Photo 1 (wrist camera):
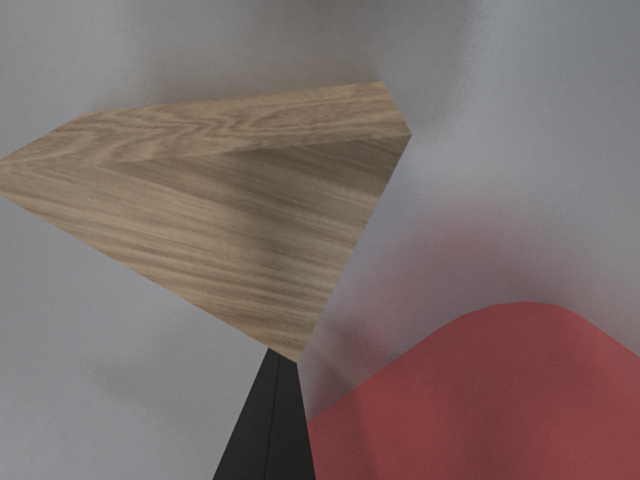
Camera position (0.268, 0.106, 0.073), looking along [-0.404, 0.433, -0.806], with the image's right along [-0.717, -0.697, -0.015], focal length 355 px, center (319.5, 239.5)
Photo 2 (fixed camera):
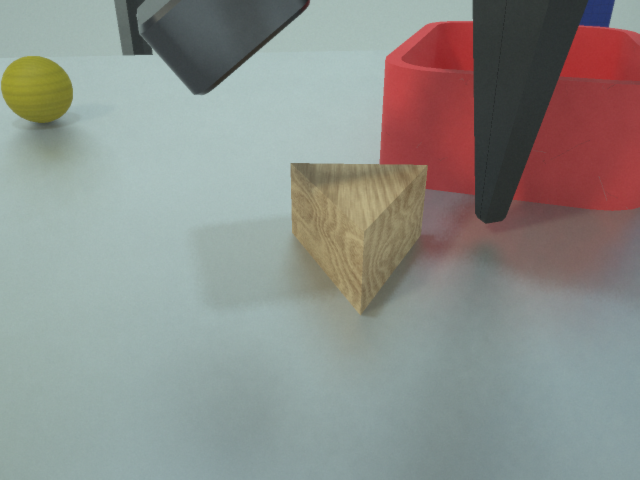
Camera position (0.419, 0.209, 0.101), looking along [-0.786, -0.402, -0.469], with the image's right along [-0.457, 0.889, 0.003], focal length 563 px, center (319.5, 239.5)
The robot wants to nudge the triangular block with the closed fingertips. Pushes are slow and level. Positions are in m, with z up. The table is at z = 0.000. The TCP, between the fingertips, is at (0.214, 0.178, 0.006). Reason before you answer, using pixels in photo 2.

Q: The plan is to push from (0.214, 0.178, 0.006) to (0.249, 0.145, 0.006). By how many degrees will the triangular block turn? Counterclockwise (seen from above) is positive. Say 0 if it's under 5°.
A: Center of mass: (358, 220)
Path: (489, 219) to (376, 238)
Looking along the push, its line passes 0.001 m right of the center of mass.
The fingertip meets that side 46° from head-on, so it slides along it, and the force ends up right of the center of mass.
That turns it counterclockwise.
Answer: 17
